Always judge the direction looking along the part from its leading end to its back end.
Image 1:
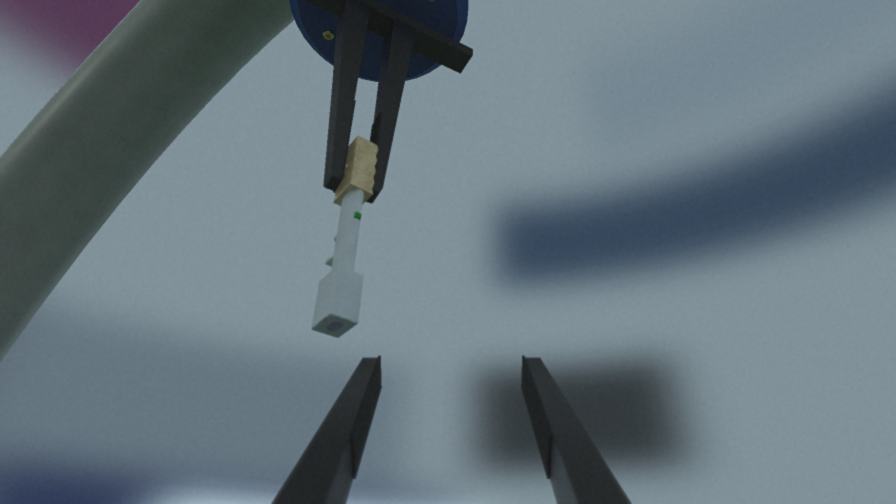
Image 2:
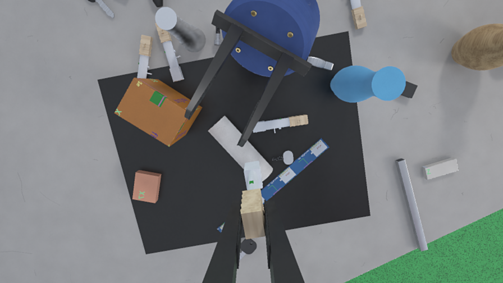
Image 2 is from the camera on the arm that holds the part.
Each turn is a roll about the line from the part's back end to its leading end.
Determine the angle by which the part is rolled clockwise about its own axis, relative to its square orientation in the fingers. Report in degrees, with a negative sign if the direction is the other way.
9
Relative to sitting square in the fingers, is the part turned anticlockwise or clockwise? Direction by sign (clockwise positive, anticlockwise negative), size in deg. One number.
9
